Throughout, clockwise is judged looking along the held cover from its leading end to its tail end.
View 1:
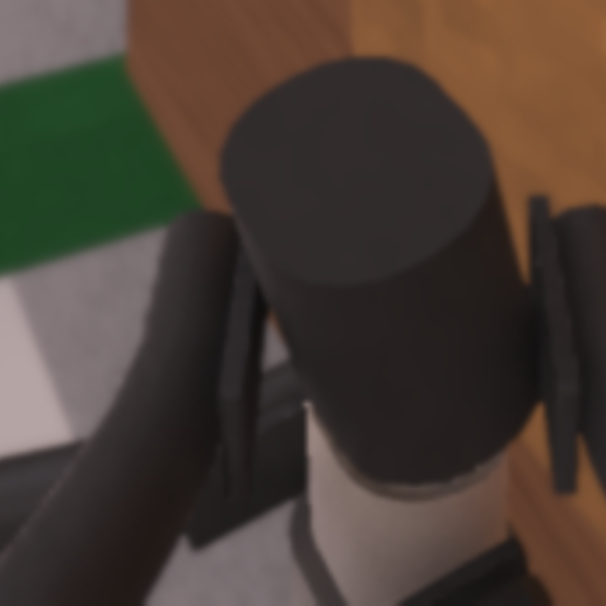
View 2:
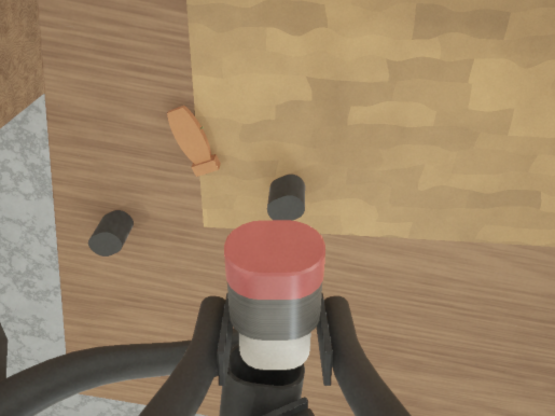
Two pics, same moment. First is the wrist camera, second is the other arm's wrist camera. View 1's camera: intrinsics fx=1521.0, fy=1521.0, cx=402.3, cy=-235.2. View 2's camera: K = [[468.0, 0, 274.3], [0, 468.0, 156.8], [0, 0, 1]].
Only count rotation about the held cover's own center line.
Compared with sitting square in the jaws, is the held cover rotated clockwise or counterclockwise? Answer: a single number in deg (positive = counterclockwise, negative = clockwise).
-29
